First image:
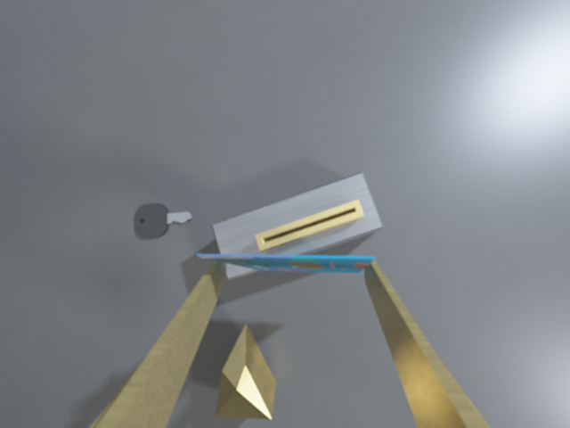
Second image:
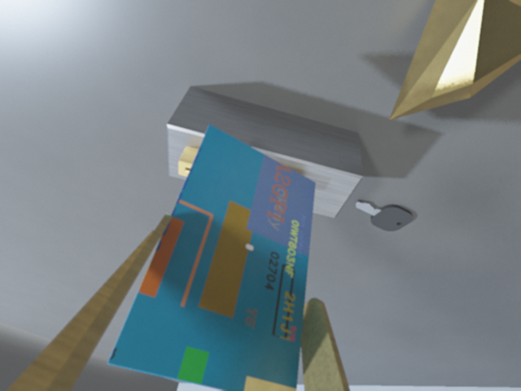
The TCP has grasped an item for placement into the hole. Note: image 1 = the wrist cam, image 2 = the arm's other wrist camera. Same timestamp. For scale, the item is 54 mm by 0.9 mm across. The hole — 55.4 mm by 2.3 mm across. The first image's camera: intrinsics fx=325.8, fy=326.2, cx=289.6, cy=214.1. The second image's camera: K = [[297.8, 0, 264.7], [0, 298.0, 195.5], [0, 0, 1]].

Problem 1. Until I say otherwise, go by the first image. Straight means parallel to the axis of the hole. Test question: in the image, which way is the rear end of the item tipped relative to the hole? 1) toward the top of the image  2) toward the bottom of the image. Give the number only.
1
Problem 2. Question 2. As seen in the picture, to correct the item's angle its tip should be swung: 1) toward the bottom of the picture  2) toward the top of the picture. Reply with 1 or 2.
2
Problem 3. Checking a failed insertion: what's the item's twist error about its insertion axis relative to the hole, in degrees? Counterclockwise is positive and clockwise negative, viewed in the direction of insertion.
-19.1°
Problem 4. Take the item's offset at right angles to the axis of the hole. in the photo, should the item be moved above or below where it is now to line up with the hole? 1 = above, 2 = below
1
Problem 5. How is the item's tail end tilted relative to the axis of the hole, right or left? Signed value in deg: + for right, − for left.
-1.3
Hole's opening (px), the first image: (308, 225)
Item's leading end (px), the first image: (308, 271)
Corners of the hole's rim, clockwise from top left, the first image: (262, 238), (354, 207), (355, 211), (264, 242)
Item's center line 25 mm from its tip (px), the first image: (304, 268)
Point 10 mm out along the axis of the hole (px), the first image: (307, 223)
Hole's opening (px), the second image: (240, 183)
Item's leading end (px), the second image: (265, 155)
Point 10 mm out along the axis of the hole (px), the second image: (236, 198)
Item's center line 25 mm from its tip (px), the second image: (254, 202)
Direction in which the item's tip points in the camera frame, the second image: [0.17, -0.79, 0.58]
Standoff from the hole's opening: 2.6 mm
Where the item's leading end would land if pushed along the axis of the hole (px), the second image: (266, 151)
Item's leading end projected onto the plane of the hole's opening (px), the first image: (309, 270)
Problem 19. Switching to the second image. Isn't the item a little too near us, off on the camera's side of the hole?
Yes
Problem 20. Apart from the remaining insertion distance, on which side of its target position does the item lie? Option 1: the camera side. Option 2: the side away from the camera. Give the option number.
1
